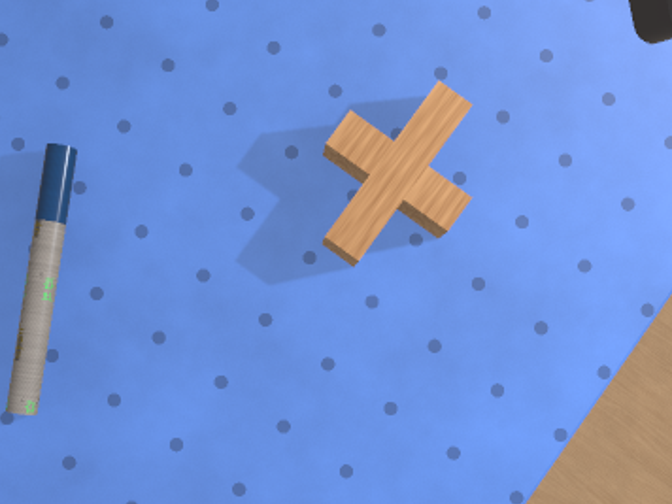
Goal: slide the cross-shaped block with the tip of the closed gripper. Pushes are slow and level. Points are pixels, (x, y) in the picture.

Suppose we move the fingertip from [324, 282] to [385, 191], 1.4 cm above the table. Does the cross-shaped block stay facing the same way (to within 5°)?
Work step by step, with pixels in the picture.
In the picture, it goes mostly up.
The center of mass is at [395, 175].
The push's line passes through the center of mass.
Pushing up, through the center of mass, slides it with almost no turn.
Answer: Yes
